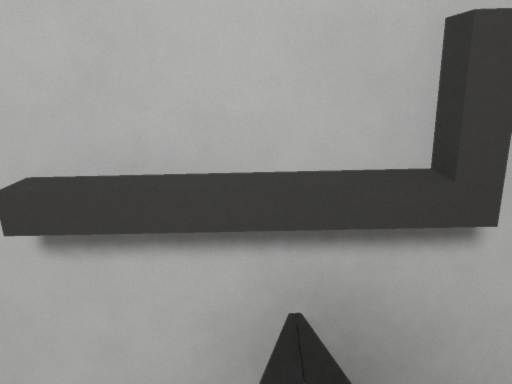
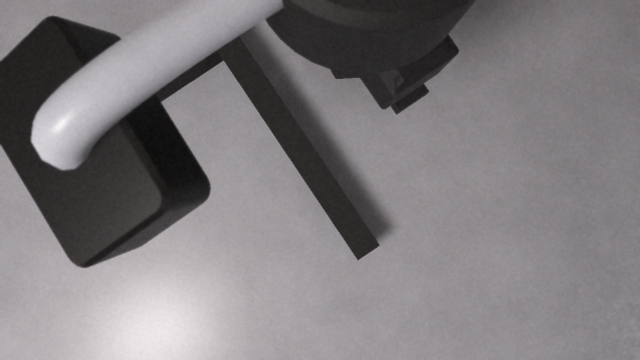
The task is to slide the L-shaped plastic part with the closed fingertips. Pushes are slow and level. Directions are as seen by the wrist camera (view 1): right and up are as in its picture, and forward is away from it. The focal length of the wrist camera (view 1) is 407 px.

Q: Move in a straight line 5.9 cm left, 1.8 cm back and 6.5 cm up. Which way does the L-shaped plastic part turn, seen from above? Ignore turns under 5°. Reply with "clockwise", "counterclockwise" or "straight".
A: clockwise

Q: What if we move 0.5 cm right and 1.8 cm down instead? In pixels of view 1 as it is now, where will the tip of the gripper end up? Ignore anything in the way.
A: [308, 364]

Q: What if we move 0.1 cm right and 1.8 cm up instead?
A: [298, 269]

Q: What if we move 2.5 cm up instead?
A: [294, 250]
